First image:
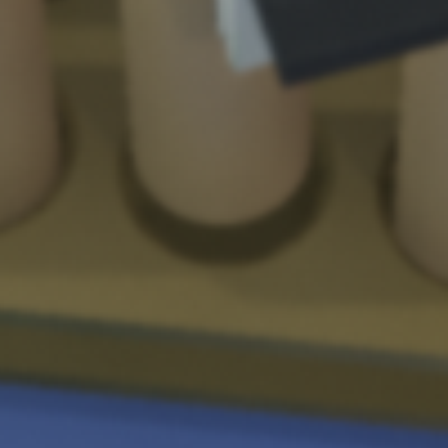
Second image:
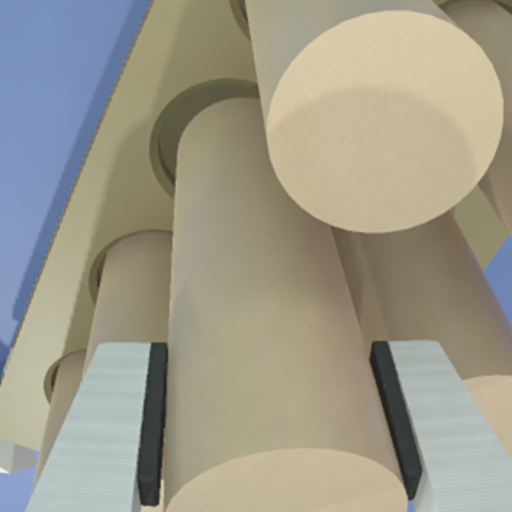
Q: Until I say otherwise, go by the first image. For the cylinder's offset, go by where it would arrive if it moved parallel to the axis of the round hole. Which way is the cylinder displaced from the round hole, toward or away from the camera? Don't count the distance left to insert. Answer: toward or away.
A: away
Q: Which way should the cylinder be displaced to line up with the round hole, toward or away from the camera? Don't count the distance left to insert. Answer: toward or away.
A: toward
